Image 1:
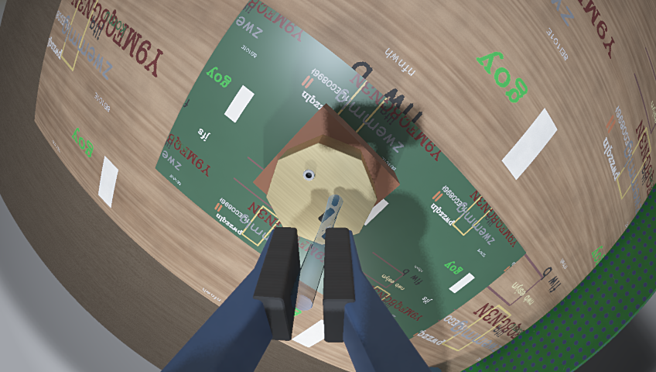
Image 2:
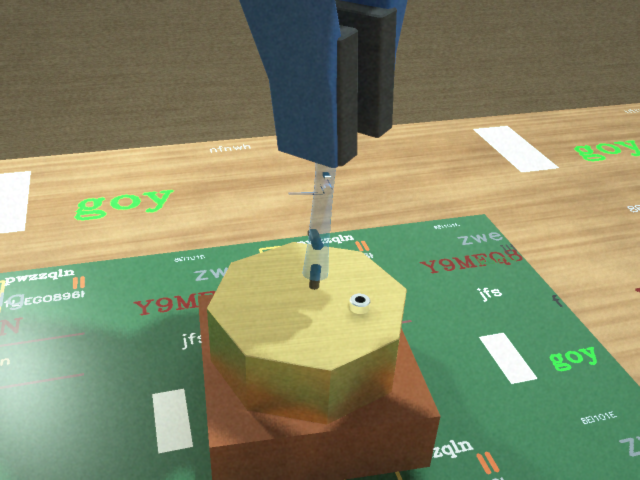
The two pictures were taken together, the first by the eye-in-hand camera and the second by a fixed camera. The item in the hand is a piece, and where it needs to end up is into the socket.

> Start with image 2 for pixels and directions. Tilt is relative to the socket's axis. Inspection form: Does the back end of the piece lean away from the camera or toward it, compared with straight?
The back end leans 5° away from the camera.

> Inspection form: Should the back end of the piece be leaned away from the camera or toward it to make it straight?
The back end should be leaned 5° toward the camera.

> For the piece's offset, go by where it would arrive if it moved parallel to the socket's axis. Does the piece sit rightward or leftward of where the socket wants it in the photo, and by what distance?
Leftward, 17.8 mm

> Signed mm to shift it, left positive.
-17.8 mm

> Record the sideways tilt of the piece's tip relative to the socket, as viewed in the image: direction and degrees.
Left, 2°

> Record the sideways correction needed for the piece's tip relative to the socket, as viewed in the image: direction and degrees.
Right, 2°

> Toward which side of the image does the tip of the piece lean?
Left

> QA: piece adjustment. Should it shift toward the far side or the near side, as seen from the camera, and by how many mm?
Far side, 12.6 mm

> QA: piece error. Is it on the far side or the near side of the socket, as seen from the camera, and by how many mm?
Near side, 12.6 mm
